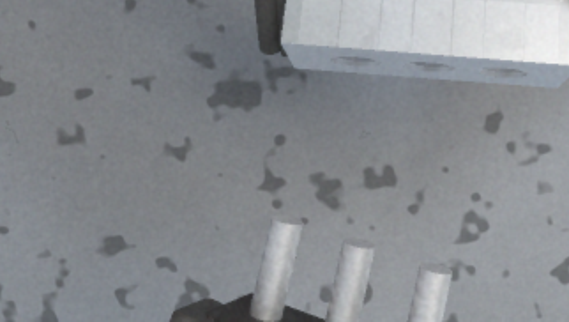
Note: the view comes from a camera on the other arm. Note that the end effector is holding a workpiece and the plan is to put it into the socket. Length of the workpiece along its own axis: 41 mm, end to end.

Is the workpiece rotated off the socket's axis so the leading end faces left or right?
right
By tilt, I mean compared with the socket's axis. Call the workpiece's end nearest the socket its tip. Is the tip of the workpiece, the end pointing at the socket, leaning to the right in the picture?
Yes
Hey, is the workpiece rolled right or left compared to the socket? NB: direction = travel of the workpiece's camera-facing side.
left
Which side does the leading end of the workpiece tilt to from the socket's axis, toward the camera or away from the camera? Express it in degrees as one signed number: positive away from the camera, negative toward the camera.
-14.1
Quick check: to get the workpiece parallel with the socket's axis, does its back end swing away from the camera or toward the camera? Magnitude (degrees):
toward, 14.1 degrees
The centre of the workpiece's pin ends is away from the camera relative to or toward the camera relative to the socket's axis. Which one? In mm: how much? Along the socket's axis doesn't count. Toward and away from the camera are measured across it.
toward, 8.6 mm
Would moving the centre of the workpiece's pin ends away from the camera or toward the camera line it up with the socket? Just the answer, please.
away
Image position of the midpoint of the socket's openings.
(429, 67)
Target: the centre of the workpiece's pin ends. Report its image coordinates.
(359, 243)
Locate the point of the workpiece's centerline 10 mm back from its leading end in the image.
(343, 314)
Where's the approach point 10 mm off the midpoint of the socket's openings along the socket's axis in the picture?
(424, 129)
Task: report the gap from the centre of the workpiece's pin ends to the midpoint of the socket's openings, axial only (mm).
27.5 mm
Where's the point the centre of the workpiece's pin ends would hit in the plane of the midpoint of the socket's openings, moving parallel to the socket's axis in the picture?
(377, 53)
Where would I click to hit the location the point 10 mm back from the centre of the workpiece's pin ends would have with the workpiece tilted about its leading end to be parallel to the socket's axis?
(352, 319)
